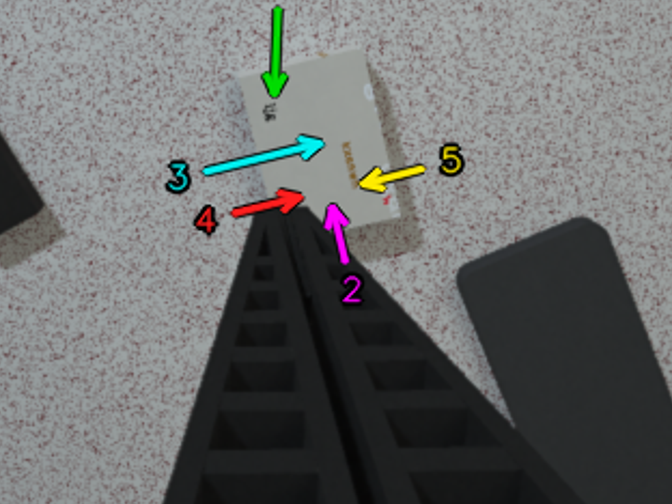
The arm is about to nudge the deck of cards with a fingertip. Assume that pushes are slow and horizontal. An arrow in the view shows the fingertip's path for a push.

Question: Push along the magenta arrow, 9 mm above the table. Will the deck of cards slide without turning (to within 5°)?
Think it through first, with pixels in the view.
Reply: The push goes from [345, 260] to [332, 207].
In the view, it goes mostly up.
The center of mass is at [317, 143].
The push's line passes through the center of mass.
Pushing up, through the center of mass, slides it with almost no turn.
Answer: Yes.
